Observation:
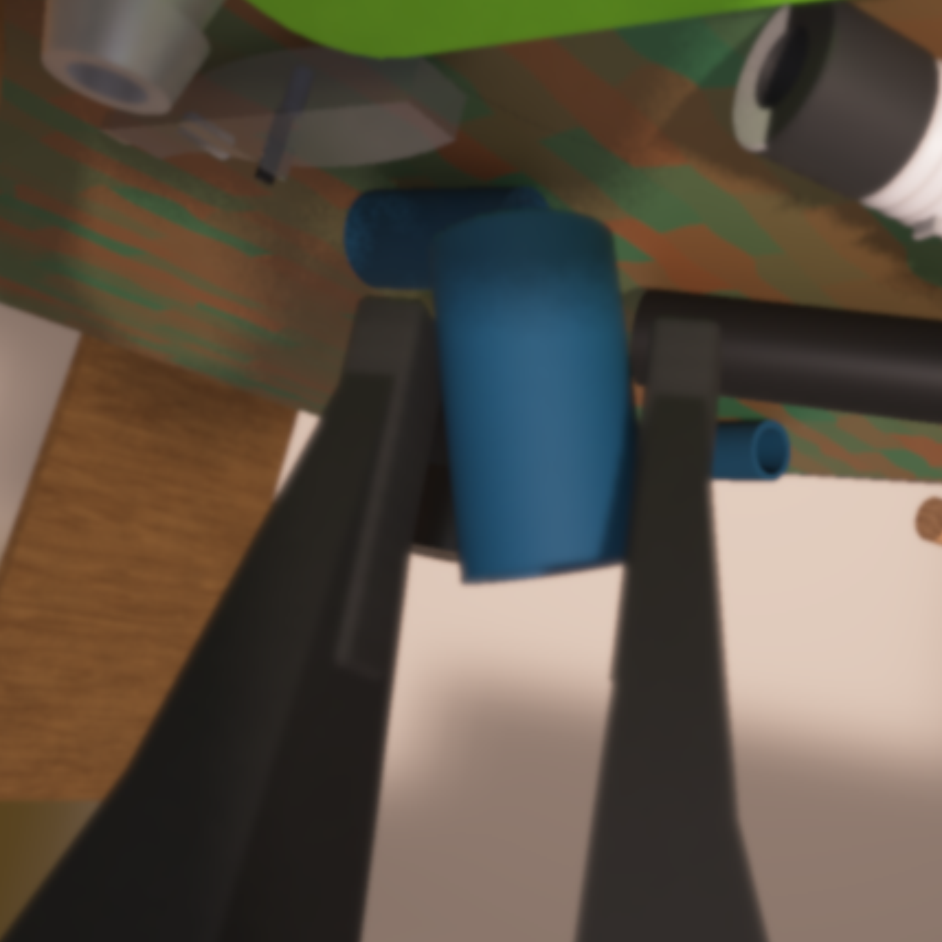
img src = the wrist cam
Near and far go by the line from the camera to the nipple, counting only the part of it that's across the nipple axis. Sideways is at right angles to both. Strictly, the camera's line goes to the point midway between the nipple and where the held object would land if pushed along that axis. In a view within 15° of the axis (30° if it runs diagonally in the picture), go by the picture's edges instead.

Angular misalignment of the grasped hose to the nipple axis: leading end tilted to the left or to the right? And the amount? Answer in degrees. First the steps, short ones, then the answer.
Leading end at (522, 242)
20 mm back along its center line: (550, 480)
If it were straight, that would be at (464, 477)
The difference has a component of 78.6 px to the right
At about 12.66 px/mm, that's 78.6 / 12.66 = 6.2 mm
Its rear end leans asin(6.2 / 20) = 18° that way, so its leading end points to the left
=> Left, 18°

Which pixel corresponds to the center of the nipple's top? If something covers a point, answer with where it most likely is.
(107, 83)

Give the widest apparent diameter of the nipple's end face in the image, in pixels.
138 px

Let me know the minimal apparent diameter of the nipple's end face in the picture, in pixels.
41 px

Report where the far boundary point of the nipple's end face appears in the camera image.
(112, 106)

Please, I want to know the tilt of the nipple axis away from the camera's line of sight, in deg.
69°

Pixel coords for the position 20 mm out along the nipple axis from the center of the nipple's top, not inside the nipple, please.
(13, 338)

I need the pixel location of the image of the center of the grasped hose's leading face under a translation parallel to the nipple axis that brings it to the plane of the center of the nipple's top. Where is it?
(528, 216)

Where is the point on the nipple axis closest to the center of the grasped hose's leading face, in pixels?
(97, 112)

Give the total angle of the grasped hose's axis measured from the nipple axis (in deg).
19°
